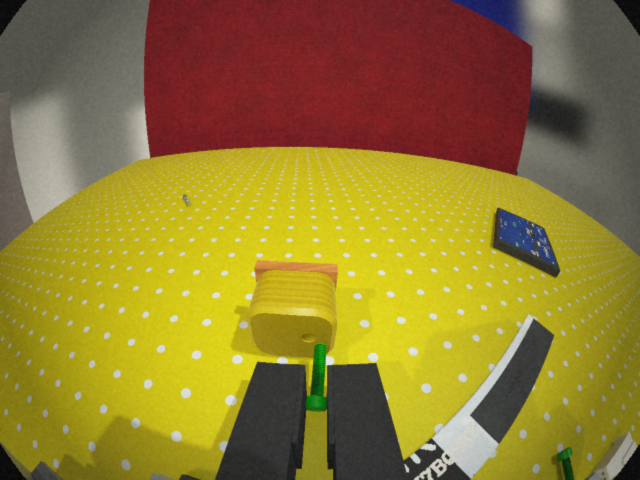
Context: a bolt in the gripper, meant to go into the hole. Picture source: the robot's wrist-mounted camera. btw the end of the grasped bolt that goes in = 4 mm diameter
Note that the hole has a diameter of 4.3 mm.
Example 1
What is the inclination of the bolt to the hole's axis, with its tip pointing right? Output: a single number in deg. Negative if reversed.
3

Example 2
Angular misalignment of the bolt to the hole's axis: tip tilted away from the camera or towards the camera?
towards

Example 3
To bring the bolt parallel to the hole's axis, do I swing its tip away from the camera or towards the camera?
away

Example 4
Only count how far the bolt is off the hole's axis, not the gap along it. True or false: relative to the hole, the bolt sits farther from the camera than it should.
True

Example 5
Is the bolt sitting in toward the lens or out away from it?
out

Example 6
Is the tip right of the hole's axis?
yes

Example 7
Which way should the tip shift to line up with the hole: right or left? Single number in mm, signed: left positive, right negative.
4
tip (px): (320, 345)
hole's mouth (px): (308, 338)
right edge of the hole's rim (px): (315, 338)
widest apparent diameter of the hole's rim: 14 px
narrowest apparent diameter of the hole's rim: 8 px
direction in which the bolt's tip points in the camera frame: [0.06, -0.60, 0.80]
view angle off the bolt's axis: 63 degrees
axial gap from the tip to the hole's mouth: 1 mm
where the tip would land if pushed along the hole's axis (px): (320, 344)
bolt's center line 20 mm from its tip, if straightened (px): (319, 403)
